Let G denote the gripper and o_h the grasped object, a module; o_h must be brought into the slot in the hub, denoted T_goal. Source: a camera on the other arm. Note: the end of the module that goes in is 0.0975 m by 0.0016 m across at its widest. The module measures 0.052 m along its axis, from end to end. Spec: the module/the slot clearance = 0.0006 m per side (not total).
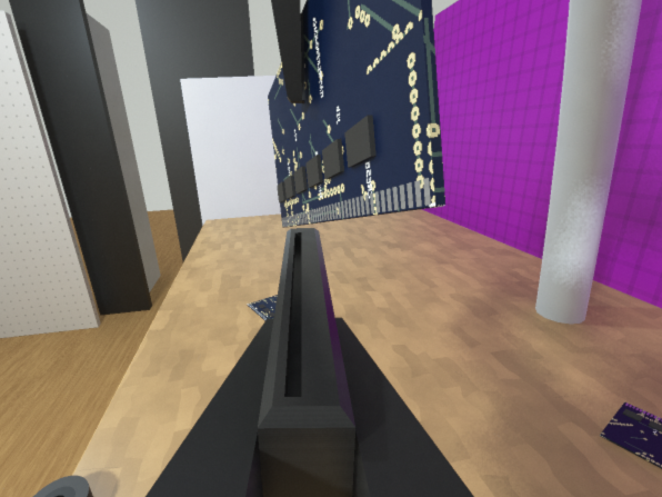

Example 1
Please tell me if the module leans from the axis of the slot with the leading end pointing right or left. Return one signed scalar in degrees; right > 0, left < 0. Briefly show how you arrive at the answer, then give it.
Leading end at (322, 222)
30 mm back along its center line: (310, 108)
If it were straight, that would be at (322, 101)
The difference has a component of 11.3 px left
At about 3.96 px/mm, that's 11.3 / 3.96 = 2.9 mm
Its tail end leans asin(2.9 / 30) = 6° that way, so its leading end points right
So: 6
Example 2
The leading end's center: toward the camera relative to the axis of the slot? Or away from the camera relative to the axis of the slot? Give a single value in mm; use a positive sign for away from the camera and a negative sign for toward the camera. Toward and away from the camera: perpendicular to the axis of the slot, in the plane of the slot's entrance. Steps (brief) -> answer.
Leading end at (322, 222), slot at (296, 277)
Gap along the axis ≈ 17.4 mm
Pushed straight in, it lands at (322, 281)
Its miss has a component of 4.2 px toward the camera
Scale that way ≈ 1.35 px/mm
Offset = 4.2 / 1.35 = 3.1 mm
So: -3.1
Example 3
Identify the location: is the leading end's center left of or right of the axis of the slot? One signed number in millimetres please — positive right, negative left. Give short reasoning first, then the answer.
Leading end at (322, 222), slot at (296, 277)
Gap along the axis ≈ 17.4 mm
Pushed straight in, it lands at (322, 281)
Its miss has a component of 25.4 px right
Scale that way ≈ 3.39 px/mm
Offset = 25.4 / 3.39 = 7.5 mm
So: 7.5
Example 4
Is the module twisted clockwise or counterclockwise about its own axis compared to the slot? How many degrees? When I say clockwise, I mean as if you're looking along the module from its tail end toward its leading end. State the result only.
16 deg counterclockwise
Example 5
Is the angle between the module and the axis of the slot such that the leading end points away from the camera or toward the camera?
Toward
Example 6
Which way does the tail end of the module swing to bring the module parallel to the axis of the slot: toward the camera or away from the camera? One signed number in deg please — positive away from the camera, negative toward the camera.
-15
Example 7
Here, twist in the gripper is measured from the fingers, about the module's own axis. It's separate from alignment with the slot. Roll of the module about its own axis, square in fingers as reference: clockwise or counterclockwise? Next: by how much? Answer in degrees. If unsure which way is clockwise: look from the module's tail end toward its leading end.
15 deg counterclockwise
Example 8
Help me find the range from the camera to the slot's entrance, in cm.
10.1 cm
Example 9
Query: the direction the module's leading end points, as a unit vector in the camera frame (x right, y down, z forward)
[0.11, 0.99, 0.09]
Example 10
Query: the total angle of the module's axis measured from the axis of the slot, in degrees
16
